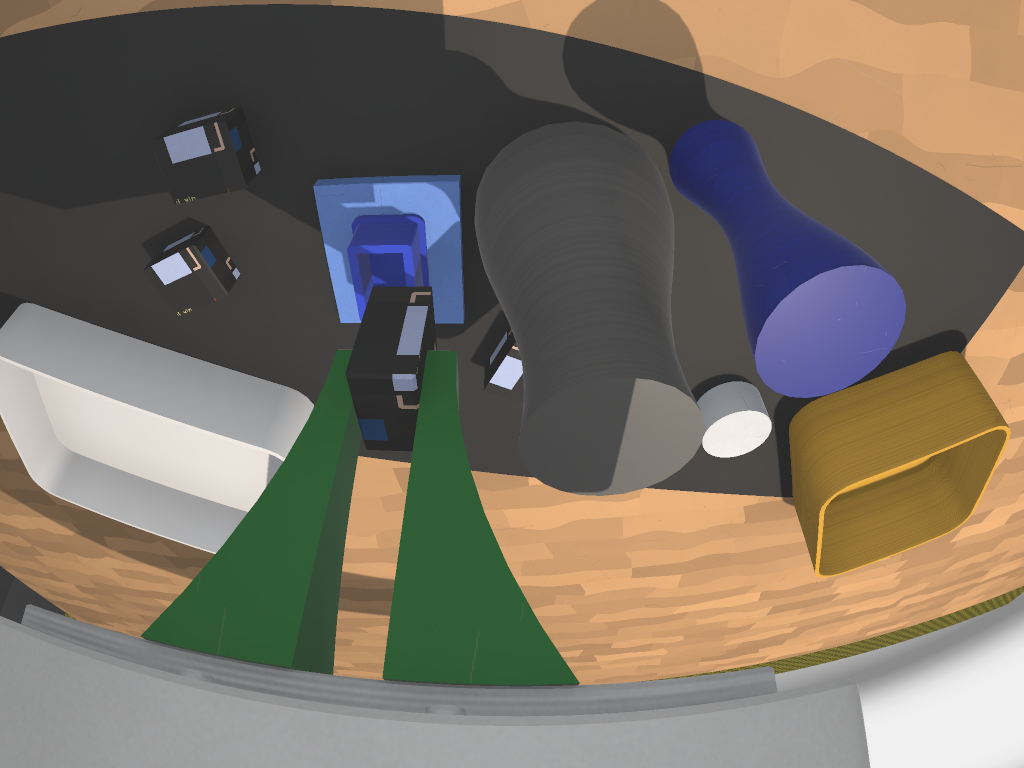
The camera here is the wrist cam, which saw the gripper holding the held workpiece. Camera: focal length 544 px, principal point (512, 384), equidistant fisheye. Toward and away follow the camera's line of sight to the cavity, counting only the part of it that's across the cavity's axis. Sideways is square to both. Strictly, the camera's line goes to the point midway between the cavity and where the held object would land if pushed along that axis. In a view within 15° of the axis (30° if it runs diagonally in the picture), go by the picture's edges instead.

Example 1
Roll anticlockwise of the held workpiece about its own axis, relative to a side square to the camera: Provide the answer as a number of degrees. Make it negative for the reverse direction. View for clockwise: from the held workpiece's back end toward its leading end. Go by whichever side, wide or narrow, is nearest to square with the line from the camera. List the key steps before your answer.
Across its leading end, its midline runs from (382, 324) to (432, 325)
Square to the camera, that would run from (382, 319) to (432, 330)
So it's rolled about 15° anticlockwise
Answer: 15

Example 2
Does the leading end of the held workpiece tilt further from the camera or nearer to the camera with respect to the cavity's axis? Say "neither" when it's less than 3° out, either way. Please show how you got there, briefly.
Leading end at (407, 324)
20 mm back along its center line: (394, 383)
If it were straight, that would be at (394, 383)
The difference has a component of 0.0 px nearer to the camera
At about 3.15 px/mm, that's 0.0 / 3.15 = 0.0 mm
Its back end leans asin(0.0 / 20) = 0° that way
Answer: neither

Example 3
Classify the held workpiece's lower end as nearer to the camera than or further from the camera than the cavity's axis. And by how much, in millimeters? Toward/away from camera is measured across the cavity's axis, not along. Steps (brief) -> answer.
Leading end at (407, 324), cavity at (383, 285)
Gap along the axis ≈ 39.0 mm
Pushed straight in, it lands at (426, 242)
Its miss has a component of 52.9 px nearer to the camera
Scale that way ≈ 2.65 px/mm
Offset = 52.9 / 2.65 = 20.0 mm
Answer: 20.0 mm nearer

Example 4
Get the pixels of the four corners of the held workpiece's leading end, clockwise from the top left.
(376, 287), (429, 287), (435, 359), (388, 358)

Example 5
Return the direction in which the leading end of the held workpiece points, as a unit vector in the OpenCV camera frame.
[0.00, -0.71, 0.70]

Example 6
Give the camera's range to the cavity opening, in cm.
17.6 cm

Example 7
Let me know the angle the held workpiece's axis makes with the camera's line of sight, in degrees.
41
